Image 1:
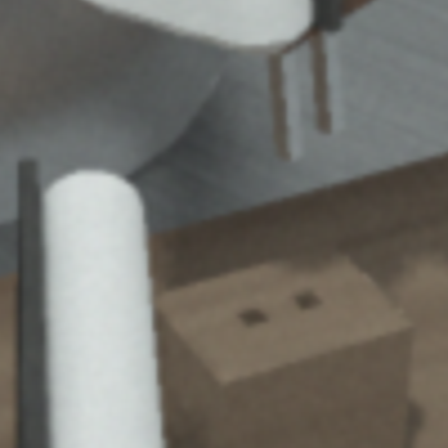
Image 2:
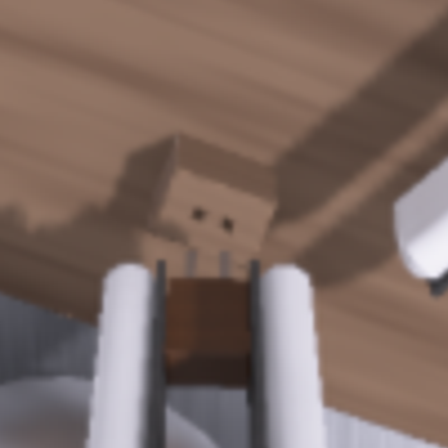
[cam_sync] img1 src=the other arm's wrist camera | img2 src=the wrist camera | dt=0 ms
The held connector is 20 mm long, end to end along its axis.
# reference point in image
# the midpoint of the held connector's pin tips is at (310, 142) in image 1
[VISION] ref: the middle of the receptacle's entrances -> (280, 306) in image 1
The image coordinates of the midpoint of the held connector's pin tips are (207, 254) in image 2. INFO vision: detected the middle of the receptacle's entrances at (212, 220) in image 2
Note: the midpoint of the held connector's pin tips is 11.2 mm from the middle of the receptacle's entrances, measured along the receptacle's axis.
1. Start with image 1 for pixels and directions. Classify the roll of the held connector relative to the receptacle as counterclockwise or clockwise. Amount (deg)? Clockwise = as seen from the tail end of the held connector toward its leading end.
Counterclockwise, 21°
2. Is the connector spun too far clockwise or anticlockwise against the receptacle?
anticlockwise
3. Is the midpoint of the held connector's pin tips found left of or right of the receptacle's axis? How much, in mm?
Right, 1.1 mm
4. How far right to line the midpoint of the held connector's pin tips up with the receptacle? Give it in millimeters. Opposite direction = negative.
-1.1
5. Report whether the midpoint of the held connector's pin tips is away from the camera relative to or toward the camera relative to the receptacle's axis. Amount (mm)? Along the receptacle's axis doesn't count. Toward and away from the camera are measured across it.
Toward, 0.2 mm
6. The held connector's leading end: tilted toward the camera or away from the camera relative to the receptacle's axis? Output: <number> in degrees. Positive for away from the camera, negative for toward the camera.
-5
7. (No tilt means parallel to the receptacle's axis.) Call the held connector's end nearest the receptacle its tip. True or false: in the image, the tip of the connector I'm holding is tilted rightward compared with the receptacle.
True
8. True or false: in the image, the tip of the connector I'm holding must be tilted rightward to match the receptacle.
False
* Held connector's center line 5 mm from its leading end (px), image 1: (303, 59)
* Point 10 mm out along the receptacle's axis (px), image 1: (288, 157)
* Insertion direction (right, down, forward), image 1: [0.01, 0.84, 0.54]
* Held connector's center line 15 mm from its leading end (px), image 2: (207, 341)
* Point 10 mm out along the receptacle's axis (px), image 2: (212, 258)
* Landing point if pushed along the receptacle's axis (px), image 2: (208, 212)
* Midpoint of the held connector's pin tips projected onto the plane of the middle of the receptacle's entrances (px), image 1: (300, 309)
